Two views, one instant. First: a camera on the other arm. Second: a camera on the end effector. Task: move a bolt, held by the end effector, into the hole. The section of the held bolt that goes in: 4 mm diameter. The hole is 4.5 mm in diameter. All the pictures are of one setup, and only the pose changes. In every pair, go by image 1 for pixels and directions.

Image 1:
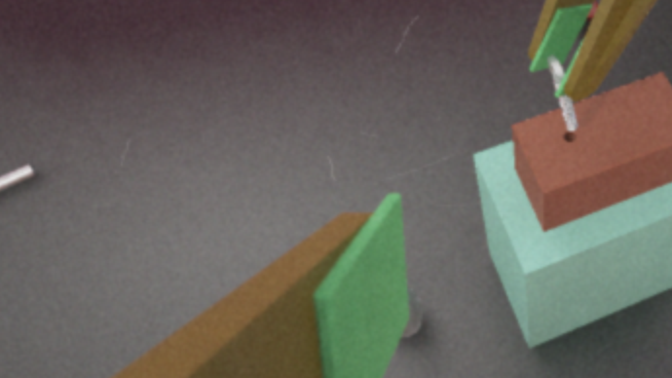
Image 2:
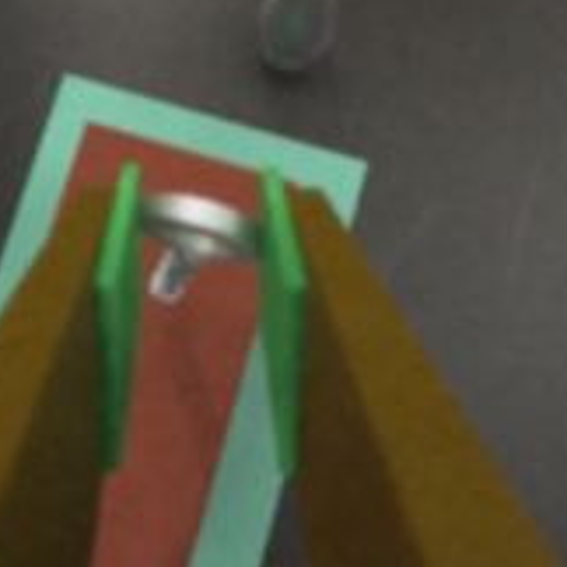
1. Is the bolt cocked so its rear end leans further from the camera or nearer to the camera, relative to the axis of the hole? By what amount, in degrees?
further, 1°
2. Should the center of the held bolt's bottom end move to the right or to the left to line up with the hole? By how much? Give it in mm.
left, 1 mm
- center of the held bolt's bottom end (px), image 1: (572,126)
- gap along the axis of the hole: 6 mm

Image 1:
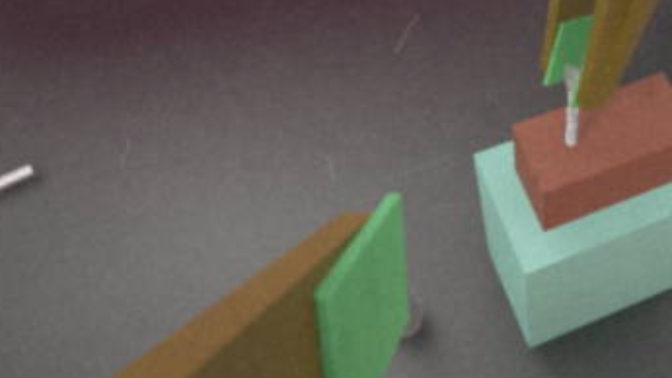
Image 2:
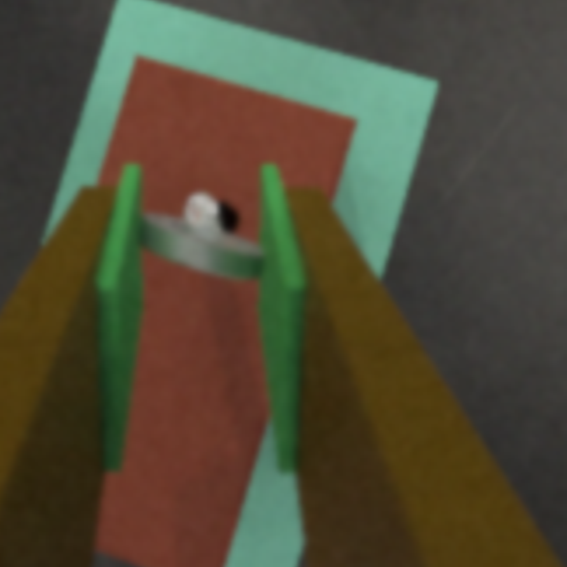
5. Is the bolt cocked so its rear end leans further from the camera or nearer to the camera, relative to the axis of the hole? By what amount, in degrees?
further, 7°
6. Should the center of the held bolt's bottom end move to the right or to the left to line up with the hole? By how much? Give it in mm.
left, 1 mm
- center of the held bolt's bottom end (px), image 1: (571,141)
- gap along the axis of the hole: 1 mm

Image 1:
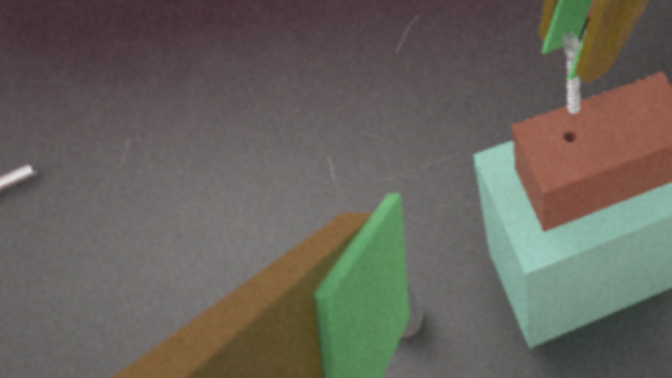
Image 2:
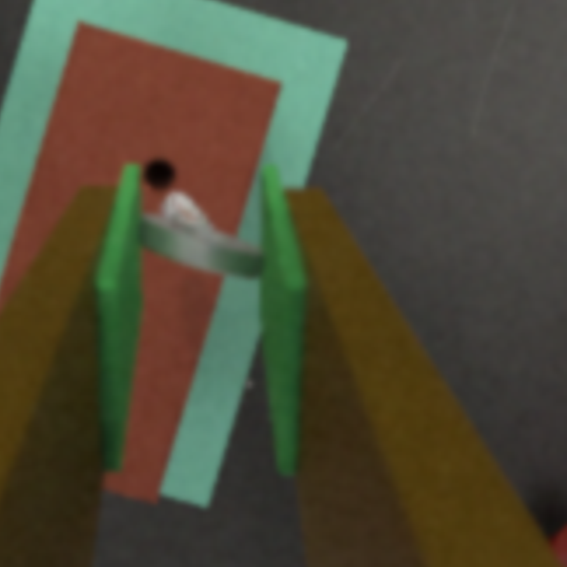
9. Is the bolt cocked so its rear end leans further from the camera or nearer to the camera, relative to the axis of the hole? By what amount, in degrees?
further, 3°
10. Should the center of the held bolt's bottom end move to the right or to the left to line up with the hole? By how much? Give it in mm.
left, 1 mm
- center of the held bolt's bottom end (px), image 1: (573,109)
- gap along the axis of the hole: 12 mm

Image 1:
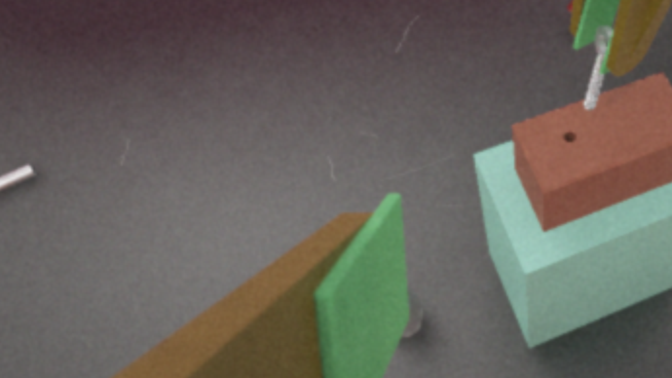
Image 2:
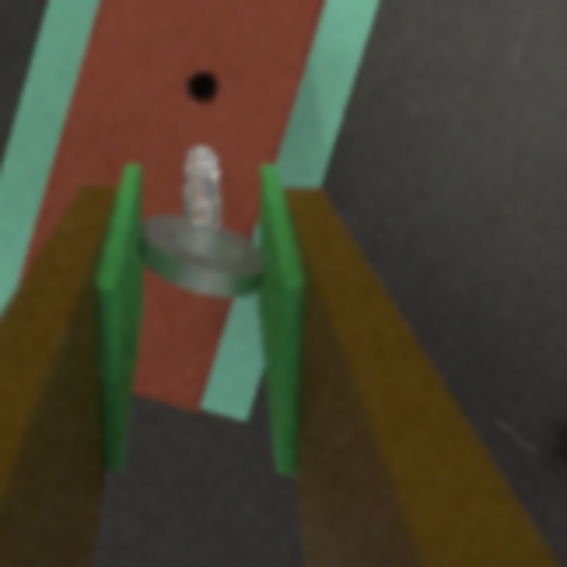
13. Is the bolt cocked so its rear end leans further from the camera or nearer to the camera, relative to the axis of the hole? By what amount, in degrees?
further, 6°
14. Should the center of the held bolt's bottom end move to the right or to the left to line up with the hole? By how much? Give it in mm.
left, 6 mm
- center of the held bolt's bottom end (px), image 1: (589,105)
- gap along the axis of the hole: 12 mm

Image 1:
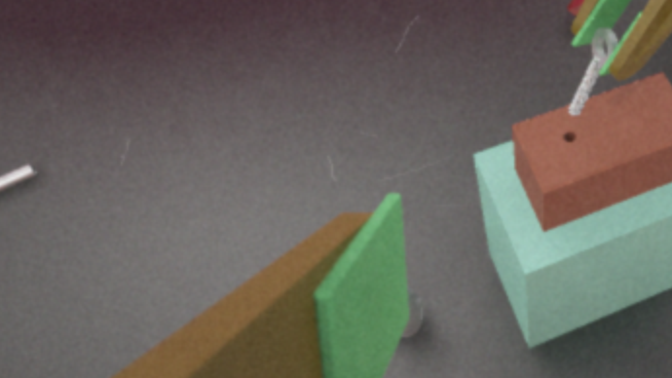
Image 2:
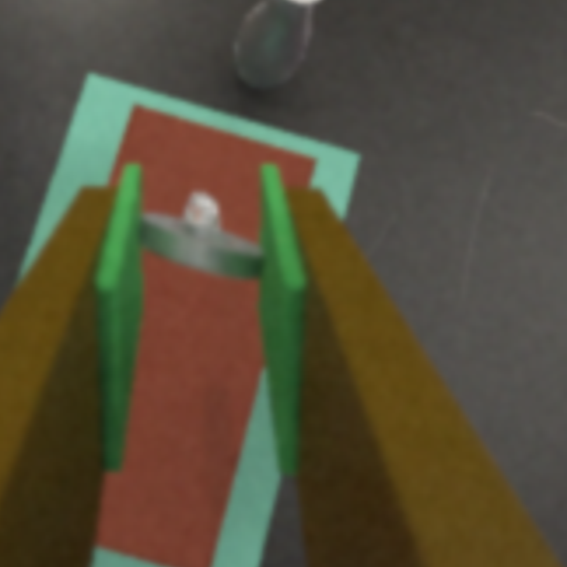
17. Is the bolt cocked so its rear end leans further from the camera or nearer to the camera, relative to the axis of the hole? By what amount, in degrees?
further, 7°
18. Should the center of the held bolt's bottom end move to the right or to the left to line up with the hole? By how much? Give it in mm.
left, 1 mm
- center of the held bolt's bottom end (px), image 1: (574,111)
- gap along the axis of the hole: 22 mm
